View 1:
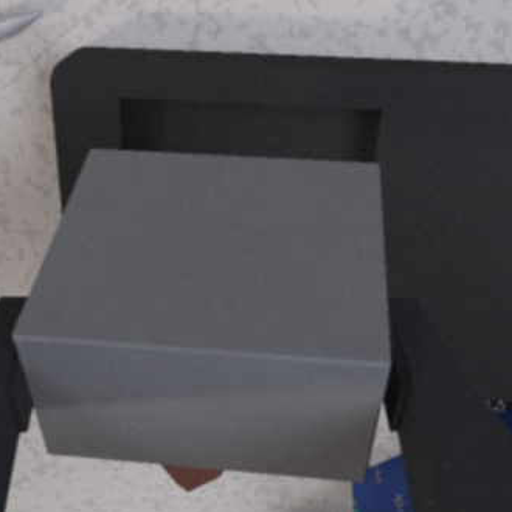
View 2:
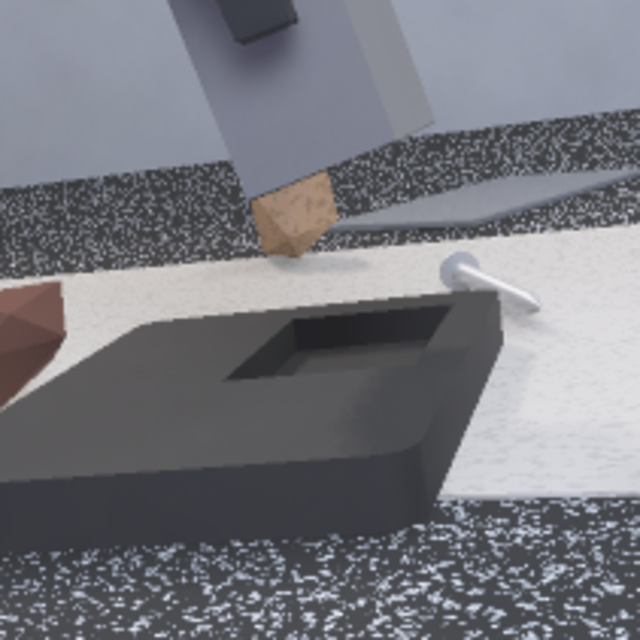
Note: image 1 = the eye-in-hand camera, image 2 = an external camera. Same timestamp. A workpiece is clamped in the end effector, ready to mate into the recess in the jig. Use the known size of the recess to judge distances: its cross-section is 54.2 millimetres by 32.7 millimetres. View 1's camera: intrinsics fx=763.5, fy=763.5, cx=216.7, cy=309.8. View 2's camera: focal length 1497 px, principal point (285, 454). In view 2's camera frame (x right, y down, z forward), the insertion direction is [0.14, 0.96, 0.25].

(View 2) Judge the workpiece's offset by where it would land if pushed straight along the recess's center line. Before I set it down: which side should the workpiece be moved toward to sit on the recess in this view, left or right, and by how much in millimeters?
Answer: Left, 4.4 millimeters
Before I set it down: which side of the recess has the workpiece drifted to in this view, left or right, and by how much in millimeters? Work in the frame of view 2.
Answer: Right, 4.4 millimeters
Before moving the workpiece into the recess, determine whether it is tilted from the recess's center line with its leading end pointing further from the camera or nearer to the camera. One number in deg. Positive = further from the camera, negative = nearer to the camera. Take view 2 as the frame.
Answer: -3
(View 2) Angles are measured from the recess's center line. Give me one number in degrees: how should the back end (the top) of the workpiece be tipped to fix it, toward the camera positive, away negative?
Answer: +3°
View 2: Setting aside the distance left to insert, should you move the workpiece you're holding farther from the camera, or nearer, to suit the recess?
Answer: Farther
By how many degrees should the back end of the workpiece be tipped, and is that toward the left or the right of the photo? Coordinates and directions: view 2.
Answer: 14°, toward the right.
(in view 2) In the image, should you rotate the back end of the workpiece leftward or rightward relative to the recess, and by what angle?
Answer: Rightward, 14°
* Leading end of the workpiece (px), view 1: (232, 218)
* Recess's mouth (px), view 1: (245, 179)
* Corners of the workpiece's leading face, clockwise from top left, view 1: (91, 147), (379, 162), (360, 281), (109, 265)
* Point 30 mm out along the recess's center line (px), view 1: (232, 236)
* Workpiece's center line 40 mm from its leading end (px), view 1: (203, 392)
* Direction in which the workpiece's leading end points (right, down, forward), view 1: [0.12, -0.70, 0.71]
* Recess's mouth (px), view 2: (346, 339)
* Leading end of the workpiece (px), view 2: (348, 159)
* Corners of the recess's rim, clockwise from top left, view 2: (221, 381), (292, 319), (454, 303), (413, 364)
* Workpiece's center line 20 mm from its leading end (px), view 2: (306, 50)
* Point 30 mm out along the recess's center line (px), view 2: (325, 173)
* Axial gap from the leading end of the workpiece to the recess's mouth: 0.0319 m
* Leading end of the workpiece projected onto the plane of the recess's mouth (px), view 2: (370, 337)
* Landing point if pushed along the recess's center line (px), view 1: (246, 159)
